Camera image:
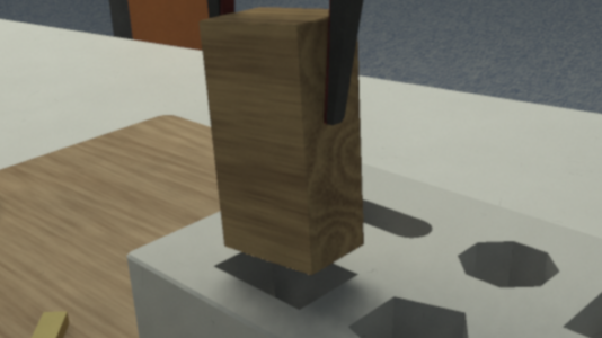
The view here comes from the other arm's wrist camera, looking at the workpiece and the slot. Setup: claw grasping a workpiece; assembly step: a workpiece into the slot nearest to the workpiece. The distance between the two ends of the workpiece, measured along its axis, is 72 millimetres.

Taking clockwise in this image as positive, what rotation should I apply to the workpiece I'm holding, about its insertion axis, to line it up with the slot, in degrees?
+2.6°
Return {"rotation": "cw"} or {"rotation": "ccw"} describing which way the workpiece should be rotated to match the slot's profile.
{"rotation": "cw"}
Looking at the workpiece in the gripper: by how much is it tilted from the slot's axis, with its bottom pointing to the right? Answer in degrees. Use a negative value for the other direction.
2.3
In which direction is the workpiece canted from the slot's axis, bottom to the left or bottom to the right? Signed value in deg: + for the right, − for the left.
2.3
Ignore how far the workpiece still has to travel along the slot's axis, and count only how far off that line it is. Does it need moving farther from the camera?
Yes.
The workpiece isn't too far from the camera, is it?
No, it isn't.
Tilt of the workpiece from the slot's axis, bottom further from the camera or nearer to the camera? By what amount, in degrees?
Nearer, 4.4°
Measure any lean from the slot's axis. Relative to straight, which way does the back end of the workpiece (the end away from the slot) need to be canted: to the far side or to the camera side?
Camera side
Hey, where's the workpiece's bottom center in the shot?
(293, 246)
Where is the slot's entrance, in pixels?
(284, 270)
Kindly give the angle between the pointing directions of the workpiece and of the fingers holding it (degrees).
5.6°
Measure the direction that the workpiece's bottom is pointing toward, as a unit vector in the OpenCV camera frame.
[0.09, 0.91, 0.41]
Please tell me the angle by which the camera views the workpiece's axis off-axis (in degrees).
65.5°
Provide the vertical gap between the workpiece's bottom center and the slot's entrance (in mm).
10 mm
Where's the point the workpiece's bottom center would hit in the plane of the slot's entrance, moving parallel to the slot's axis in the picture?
(293, 274)
